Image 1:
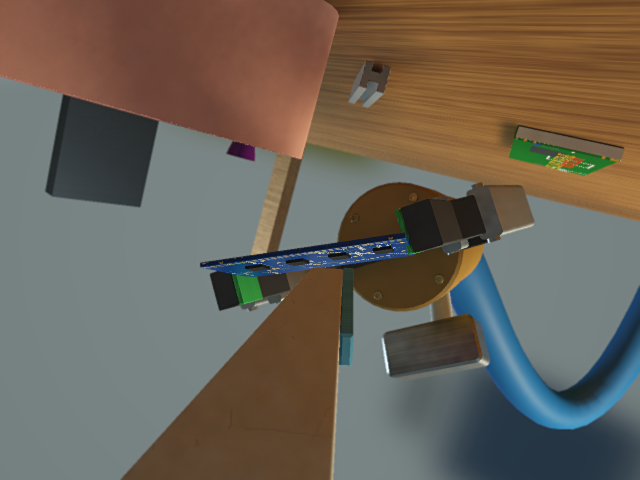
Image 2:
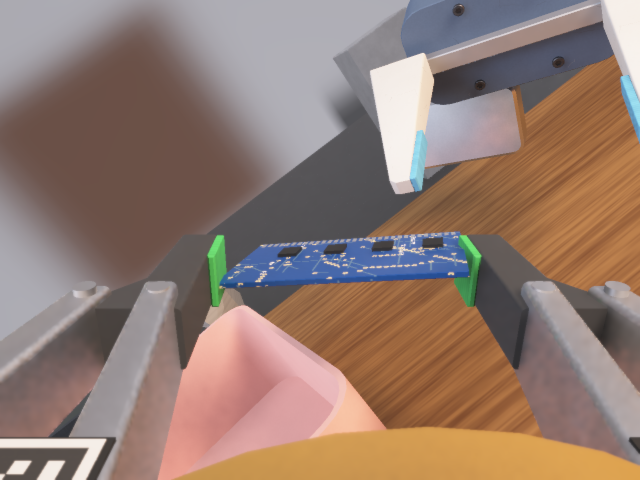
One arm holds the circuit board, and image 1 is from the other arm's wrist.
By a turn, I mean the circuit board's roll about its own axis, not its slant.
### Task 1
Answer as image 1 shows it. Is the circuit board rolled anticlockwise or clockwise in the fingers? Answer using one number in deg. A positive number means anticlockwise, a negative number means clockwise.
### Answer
-7
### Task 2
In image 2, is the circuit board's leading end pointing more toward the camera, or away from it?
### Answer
Away
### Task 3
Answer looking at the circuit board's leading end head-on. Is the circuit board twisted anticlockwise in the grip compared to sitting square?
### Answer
No
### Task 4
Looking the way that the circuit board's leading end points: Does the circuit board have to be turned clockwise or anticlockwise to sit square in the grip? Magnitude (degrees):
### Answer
Clockwise, 7 deg
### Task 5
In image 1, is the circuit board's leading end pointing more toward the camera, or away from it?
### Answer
Toward
